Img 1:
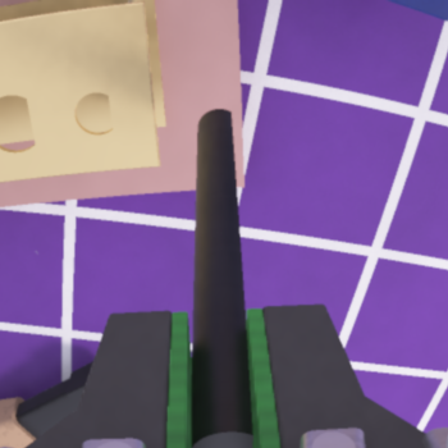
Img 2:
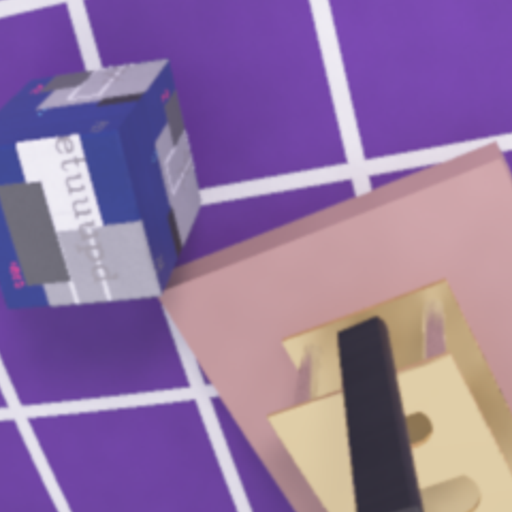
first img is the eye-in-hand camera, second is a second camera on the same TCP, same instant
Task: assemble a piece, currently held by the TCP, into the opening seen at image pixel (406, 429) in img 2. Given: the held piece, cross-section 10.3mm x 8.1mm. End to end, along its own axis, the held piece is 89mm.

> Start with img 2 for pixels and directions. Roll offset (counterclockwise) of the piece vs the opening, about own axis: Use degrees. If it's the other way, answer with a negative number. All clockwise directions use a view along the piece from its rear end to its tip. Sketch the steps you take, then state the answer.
Across its tip, its midline runs from (339, 345) to (386, 325)
Matched to the opening, that would run from (339, 345) to (386, 324)
So it's rolled about 1° clockwise
Answer: -1
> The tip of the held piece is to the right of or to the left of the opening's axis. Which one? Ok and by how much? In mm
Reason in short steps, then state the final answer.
Tip at (362, 335), opening at (406, 429)
Gap along the axis ≈ 6.9 mm
Pushed straight in, it lands at (364, 316)
Its miss has a component of 46.9 px left
Scale that way ≈ 4.83 px/mm
Offset = 46.9 / 4.83 = 9.7 mm
Answer: Left, 9.7 mm
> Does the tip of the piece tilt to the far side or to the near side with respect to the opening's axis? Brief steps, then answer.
If it were straight, the piece would be seen about 33° from end-on
It's seen about 31° from end-on
Its rear end leans 33 - 31 = 2° to the near side, so its tip points to the far side
Answer: Far side
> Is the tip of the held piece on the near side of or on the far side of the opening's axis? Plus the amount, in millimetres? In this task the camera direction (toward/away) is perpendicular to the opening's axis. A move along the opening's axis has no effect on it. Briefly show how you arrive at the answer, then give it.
Img 2: tip at (362, 335), opening at (406, 429)
Img 1: tip at (219, 128), opening at (97, 114)
Let g be the gap along the axis, d the offset away from img 2's camera, and s the offset to the right in img 2
s ≈ -9.7 mm
In img 2 it looks -18.3 mm out along the axis: 0.61 g + 0.79 d + 0.03 s = -18.3
In img 1 it looks 27.4 mm across the axis (right is positive): -1.0 d + 0.08 s = 27.4
Solving: g = 7.0 mm, d = -28.2 mm
Answer: Near side, 28.2 mm
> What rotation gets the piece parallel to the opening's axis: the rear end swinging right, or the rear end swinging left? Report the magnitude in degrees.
Left, 7°
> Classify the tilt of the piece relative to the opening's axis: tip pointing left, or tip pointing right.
Left
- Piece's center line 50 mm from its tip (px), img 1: (223, 261)
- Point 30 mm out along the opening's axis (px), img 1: (76, 161)
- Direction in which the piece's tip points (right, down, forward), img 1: [-0.01, -0.73, 0.68]
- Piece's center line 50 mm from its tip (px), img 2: (387, 498)
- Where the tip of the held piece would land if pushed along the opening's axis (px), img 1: (218, 118)
